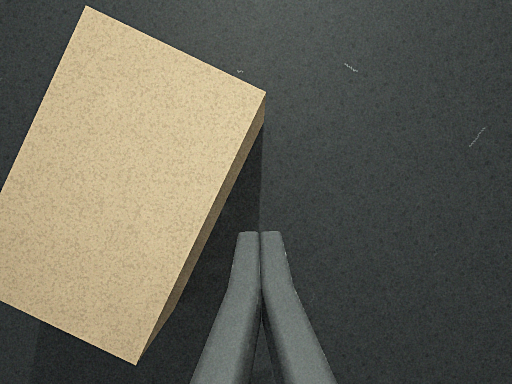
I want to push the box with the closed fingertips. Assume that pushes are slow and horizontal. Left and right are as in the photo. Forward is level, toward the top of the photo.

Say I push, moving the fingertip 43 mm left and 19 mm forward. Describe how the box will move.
It slides along with almost no turn.
